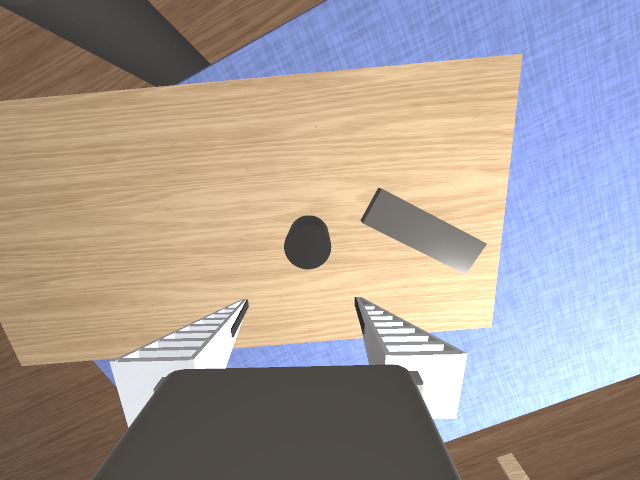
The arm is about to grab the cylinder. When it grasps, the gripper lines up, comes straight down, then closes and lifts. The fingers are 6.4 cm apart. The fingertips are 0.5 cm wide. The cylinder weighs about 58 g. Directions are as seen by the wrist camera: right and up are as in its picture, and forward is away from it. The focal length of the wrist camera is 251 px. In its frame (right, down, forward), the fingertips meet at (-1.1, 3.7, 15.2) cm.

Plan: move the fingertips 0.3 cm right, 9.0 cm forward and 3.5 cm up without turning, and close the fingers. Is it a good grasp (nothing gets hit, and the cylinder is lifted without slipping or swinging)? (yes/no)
yes

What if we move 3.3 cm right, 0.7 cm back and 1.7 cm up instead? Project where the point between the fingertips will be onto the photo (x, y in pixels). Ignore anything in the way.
(358, 274)

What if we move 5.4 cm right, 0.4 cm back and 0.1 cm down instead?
(393, 306)
